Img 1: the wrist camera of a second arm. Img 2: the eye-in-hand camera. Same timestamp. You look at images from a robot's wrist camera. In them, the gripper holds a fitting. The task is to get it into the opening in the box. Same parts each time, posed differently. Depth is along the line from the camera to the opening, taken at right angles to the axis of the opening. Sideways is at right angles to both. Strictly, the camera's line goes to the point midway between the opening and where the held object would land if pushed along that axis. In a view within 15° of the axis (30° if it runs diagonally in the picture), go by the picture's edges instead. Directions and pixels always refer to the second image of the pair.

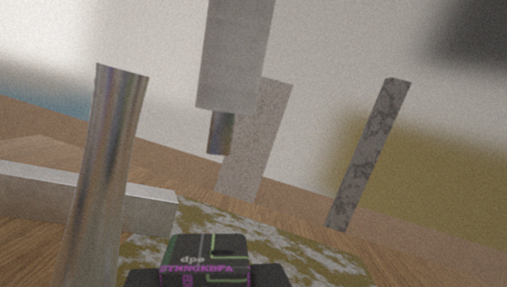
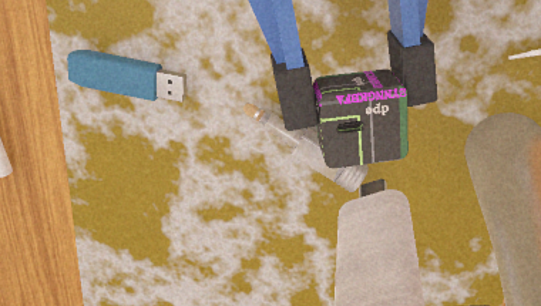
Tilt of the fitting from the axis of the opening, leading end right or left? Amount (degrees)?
Right, 9.9 degrees
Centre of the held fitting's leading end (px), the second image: (372, 185)

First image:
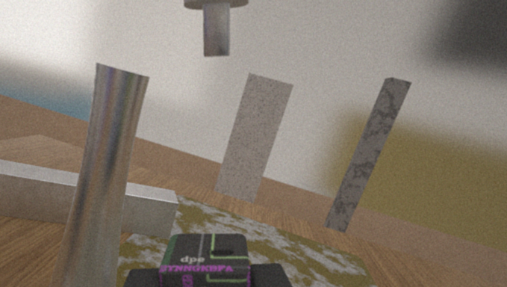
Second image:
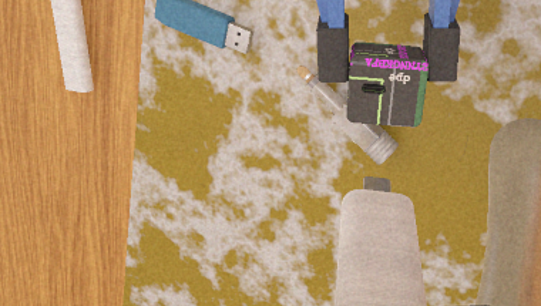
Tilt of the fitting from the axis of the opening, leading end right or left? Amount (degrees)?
Right, 1.0 degrees
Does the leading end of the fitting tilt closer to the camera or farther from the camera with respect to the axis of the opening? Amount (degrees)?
Closer, 1.1 degrees
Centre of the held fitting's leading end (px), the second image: (376, 181)
